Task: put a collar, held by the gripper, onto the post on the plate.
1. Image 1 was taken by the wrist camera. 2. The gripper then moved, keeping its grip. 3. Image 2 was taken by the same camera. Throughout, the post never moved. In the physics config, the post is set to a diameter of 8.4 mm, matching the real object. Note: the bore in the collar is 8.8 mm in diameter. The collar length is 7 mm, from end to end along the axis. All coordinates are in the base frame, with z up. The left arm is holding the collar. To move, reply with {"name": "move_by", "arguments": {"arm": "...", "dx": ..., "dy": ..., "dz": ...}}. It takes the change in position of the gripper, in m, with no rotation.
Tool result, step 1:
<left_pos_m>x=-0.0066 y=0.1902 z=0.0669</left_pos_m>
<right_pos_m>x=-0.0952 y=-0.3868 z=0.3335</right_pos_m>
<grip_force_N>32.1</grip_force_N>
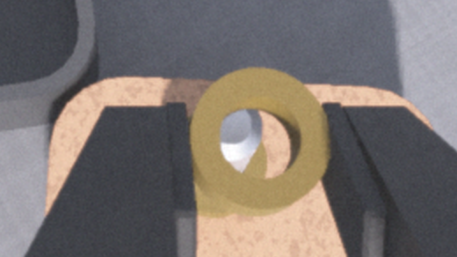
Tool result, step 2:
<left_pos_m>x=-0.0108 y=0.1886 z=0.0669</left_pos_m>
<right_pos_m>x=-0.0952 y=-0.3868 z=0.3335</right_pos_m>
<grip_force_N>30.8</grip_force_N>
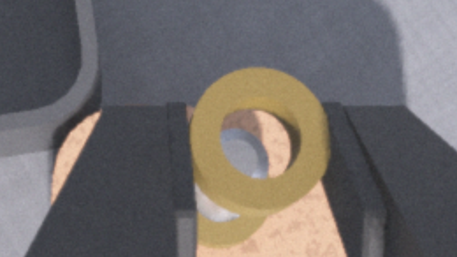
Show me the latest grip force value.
30.8 N
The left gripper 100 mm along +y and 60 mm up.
{"name": "move_by", "arguments": {"arm": "left", "dx": 0.0000, "dy": 0.1000, "dz": 0.0600}}
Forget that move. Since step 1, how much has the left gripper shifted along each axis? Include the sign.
x=-0.0042 y=-0.0016 z=0.0000
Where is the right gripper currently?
x=-0.0952 y=-0.3868 z=0.3335
